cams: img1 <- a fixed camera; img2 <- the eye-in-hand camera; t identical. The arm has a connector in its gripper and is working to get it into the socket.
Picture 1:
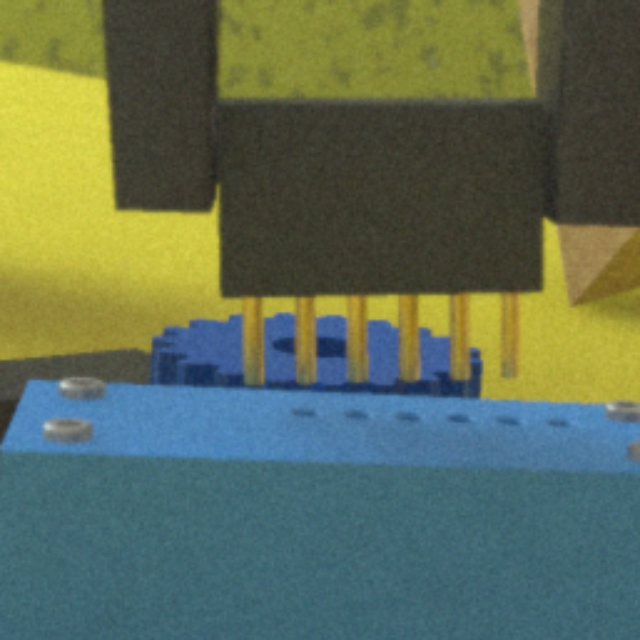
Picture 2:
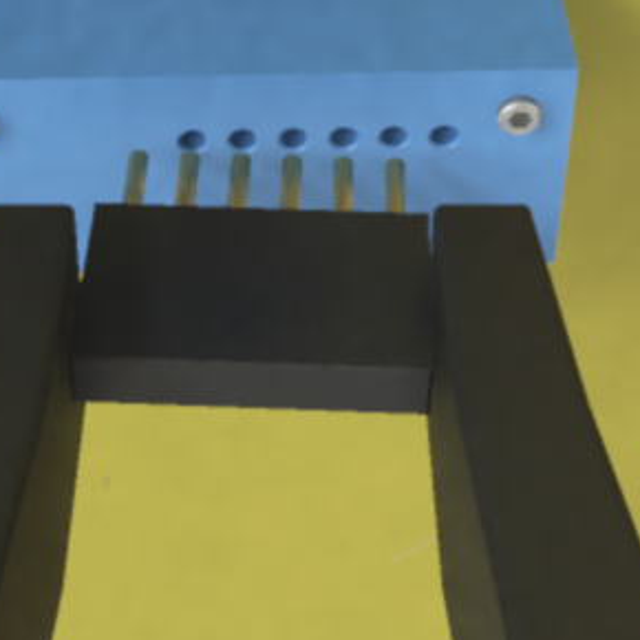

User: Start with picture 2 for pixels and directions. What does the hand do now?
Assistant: Swing the connector's rear end 4° right, pivoting on its leading end. Move the connector 5 mm right and 1 mm to the far side. Then push it straight in.

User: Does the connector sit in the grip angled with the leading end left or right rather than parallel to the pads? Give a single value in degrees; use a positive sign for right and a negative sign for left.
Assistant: 3
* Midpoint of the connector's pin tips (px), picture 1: (383, 379)
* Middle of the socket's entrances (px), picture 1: (435, 417)
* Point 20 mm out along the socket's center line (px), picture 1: (448, 222)
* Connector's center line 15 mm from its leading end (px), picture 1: (382, 231)
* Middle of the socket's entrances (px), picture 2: (318, 139)
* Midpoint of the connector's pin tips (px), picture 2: (266, 160)
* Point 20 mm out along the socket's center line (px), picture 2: (328, 290)
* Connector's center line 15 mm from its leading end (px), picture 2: (258, 274)
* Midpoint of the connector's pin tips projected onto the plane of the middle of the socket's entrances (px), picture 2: (265, 136)
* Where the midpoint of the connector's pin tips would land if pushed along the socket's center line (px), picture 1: (381, 413)

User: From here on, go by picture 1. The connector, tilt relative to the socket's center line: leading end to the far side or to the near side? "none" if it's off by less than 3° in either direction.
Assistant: none
